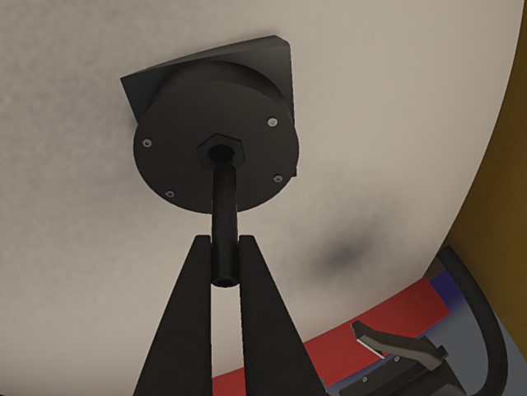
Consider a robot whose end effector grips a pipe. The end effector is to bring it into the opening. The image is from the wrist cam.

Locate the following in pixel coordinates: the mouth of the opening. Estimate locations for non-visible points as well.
x=221, y=155

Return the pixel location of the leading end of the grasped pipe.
x=224, y=170

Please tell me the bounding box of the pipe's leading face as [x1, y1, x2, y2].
[213, 162, 235, 178]

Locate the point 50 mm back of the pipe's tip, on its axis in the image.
x=224, y=263

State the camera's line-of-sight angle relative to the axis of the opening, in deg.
38°

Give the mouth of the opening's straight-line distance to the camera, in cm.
14.8 cm

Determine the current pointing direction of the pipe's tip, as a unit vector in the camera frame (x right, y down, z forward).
[-0.08, -0.78, 0.62]

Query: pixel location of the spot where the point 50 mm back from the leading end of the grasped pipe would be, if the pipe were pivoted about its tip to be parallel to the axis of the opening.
x=224, y=257

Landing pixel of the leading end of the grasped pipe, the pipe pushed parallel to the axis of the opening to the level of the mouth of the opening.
x=224, y=160

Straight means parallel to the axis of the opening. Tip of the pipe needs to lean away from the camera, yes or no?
Yes

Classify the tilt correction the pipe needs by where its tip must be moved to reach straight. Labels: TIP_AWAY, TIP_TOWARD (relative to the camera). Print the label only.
TIP_AWAY

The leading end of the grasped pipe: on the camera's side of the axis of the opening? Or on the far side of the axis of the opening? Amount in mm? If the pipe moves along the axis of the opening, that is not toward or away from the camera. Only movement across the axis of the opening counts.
far side, 3 mm

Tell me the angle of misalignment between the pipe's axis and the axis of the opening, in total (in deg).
5°
